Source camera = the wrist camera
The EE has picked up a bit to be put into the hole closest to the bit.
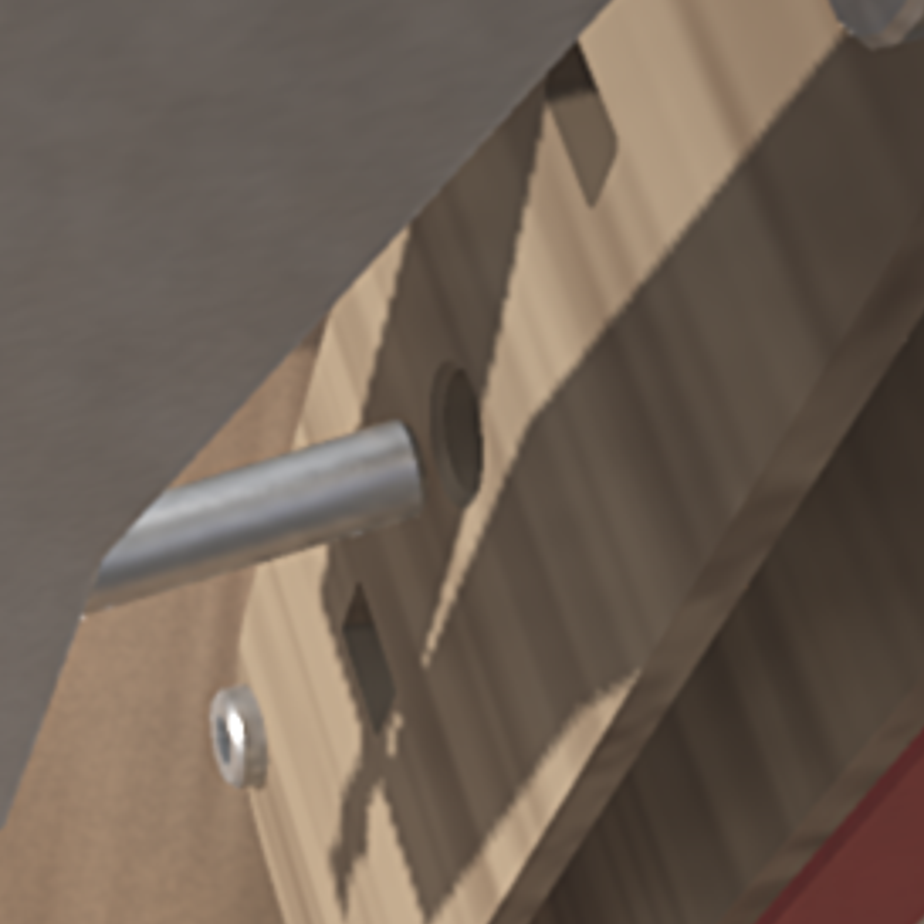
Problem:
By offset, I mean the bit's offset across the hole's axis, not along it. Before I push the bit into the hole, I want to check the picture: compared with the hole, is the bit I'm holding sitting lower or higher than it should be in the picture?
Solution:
lower
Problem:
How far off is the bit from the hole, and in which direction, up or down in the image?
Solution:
1.0 mm down
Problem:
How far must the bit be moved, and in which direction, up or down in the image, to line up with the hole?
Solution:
1.0 mm up
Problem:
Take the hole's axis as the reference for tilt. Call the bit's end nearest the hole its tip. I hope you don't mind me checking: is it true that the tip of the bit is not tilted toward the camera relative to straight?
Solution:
No
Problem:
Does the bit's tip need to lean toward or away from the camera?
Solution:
It needs to lean away from the camera.
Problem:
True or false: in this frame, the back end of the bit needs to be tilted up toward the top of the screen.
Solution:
True
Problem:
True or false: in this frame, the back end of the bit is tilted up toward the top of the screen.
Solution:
False
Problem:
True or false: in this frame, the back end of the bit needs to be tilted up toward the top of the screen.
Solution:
True
